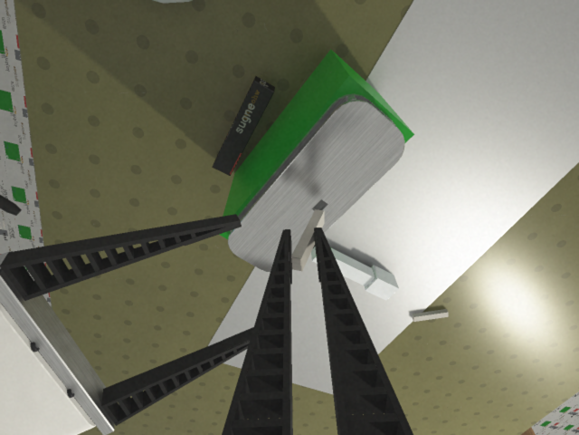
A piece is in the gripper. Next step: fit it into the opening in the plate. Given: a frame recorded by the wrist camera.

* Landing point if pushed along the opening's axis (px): (318, 202)
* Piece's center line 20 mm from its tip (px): (309, 238)

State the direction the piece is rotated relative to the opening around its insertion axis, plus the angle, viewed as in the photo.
counterclockwise, 42°
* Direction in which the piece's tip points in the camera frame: [0.34, -0.57, 0.75]
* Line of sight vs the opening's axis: 32 degrees
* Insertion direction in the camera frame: [-0.01, -0.55, 0.83]
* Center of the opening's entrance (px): (319, 206)
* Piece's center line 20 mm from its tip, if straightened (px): (323, 238)

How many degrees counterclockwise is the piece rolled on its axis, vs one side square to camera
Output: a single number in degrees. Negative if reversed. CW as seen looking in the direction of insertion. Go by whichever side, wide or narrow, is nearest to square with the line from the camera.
22

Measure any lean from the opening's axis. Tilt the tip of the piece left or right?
Left
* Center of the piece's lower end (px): (320, 215)
